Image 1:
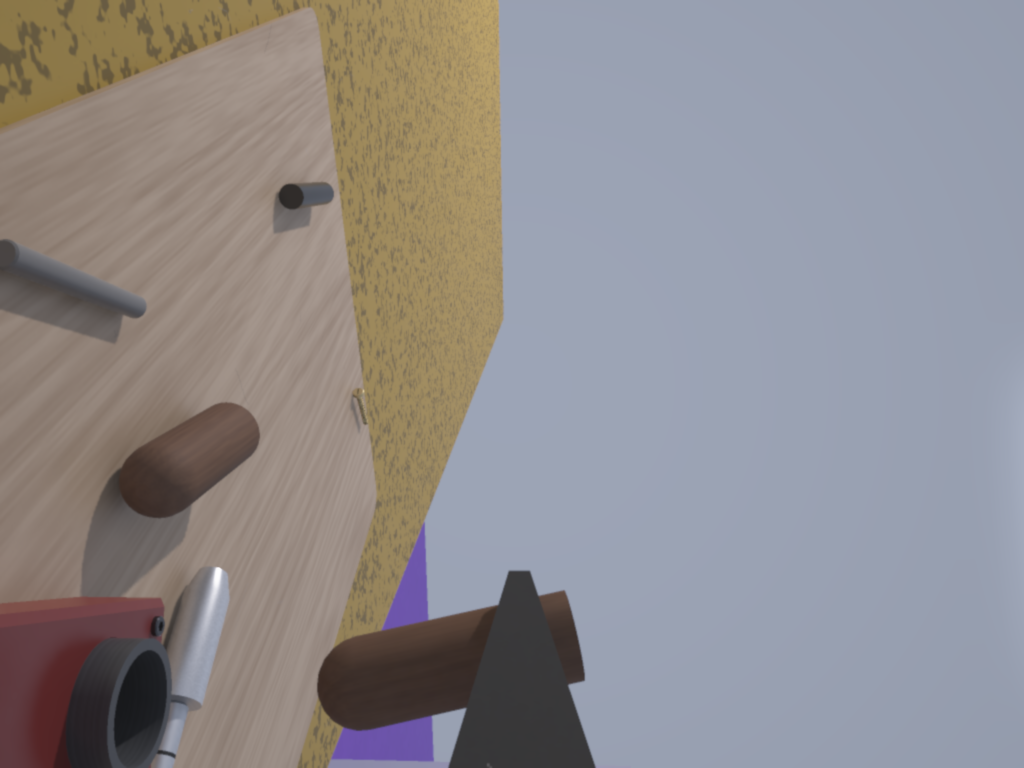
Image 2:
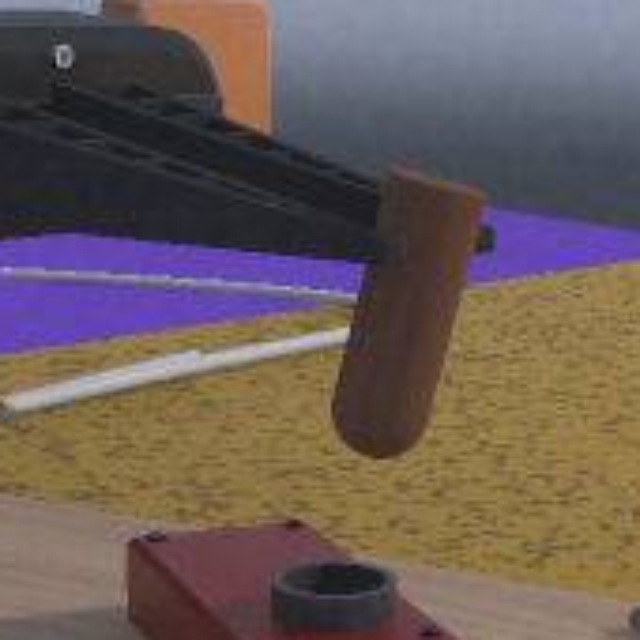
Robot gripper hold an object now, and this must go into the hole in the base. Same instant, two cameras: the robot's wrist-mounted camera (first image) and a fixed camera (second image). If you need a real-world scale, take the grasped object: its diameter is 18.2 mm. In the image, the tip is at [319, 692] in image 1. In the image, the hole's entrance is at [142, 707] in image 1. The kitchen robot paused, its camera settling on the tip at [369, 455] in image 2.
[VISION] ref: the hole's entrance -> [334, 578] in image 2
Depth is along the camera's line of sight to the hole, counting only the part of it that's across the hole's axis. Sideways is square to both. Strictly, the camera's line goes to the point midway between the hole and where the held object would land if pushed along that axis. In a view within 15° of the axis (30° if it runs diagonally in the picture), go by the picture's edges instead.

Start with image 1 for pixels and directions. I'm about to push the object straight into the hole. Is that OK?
Not yet. Tilt the object's rear end 13° down in the image and 2° towards the camera, pivoting on its tip. Shift the object 0.0035 m down in the image and 0.0147 m towards the camera. Then slide it straight in.
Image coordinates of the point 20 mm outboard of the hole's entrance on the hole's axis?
[248, 710]
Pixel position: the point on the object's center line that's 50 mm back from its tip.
[562, 637]
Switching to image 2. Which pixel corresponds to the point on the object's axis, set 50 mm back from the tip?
[435, 195]
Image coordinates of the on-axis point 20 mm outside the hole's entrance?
[334, 481]
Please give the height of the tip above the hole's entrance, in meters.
0.0289 m
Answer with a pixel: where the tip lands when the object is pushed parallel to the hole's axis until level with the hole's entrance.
[367, 601]
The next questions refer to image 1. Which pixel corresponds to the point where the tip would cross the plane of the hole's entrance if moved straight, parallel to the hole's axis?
[177, 689]
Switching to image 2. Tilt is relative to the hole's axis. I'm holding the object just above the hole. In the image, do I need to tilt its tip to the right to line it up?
Yes
